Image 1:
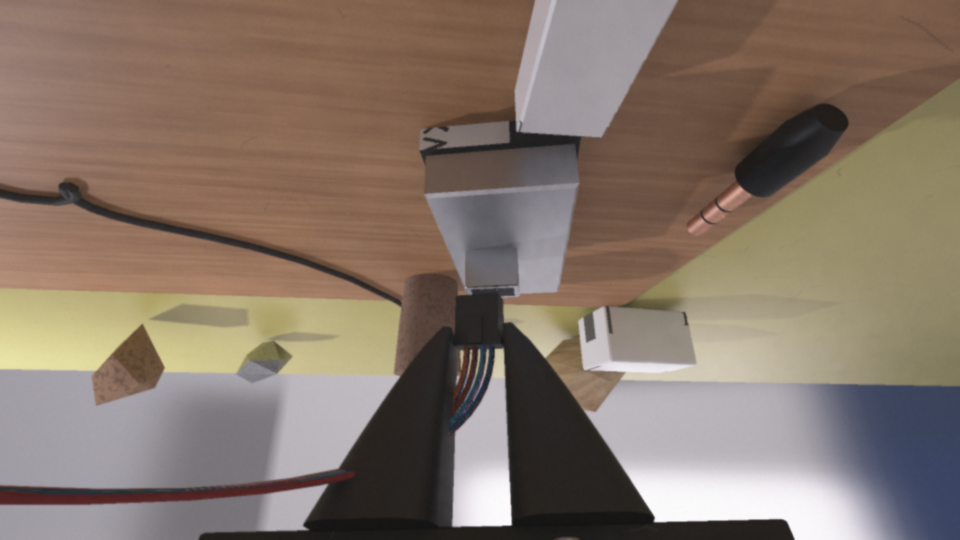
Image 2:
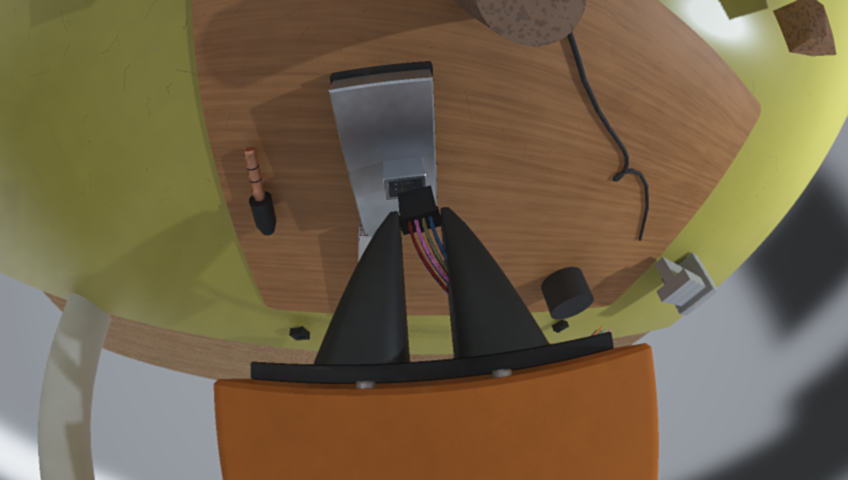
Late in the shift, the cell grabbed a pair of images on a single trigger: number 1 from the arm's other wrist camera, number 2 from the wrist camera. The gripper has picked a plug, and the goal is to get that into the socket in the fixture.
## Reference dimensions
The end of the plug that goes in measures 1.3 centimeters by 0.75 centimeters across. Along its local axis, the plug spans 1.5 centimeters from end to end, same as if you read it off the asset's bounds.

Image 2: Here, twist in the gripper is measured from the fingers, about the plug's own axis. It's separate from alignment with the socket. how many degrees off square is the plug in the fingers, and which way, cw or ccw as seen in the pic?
9° ccw
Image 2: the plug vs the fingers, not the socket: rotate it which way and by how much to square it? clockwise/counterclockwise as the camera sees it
clockwise, 9°
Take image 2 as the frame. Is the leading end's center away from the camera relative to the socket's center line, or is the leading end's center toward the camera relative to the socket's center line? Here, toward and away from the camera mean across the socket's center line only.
away
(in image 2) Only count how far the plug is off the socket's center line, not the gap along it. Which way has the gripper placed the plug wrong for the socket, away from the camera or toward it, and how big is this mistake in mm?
Away from the camera, 2.9 mm.
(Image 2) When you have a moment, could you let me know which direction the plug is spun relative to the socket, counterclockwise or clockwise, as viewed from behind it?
Counterclockwise
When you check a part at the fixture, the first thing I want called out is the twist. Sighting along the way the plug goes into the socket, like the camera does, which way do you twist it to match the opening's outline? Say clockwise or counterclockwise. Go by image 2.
clockwise
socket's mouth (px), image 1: (493, 292)
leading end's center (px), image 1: (479, 297)
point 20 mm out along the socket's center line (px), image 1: (494, 357)
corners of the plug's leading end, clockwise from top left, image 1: (455, 295), (497, 291), (503, 298), (463, 301)
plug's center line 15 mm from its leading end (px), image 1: (479, 346)
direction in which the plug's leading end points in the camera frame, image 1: [0.01, -0.94, 0.34]
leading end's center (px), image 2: (416, 196)
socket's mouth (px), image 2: (405, 188)
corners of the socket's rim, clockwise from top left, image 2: (387, 181), (422, 178), (423, 194), (389, 197)
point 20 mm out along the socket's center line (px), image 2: (408, 224)
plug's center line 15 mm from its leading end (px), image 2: (420, 222)
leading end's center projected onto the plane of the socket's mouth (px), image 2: (415, 192)
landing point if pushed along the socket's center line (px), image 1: (479, 290)
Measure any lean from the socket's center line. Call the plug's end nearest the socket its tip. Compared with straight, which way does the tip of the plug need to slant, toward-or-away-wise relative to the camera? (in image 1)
Away from the camera
